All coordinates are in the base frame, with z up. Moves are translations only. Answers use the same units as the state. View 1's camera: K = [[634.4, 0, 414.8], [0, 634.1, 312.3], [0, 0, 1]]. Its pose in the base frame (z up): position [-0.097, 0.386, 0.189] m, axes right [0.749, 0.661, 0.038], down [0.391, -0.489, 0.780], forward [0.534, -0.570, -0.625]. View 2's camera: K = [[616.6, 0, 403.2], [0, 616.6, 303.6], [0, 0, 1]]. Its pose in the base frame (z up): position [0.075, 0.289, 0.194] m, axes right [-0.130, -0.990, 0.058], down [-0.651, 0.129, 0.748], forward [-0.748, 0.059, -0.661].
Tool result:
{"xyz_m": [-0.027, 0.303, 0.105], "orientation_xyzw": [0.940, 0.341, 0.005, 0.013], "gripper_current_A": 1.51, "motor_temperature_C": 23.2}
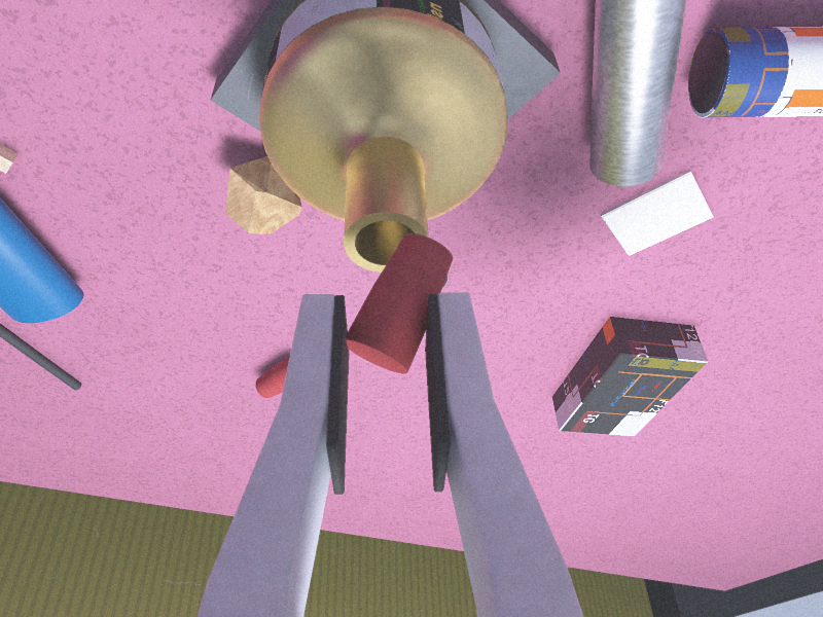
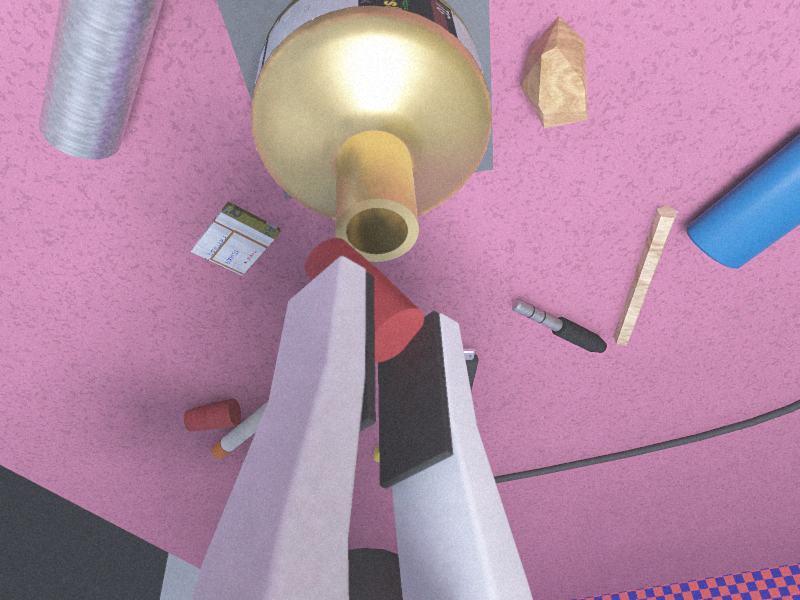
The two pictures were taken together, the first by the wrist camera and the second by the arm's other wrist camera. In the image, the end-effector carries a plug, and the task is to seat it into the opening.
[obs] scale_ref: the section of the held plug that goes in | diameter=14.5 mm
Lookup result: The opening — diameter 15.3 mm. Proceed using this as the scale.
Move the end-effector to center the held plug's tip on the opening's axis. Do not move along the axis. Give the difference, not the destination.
[-0.002, -0.012, 0.000]

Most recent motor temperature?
23.2 C

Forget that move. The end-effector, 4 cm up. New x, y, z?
[-0.027, 0.303, 0.145]
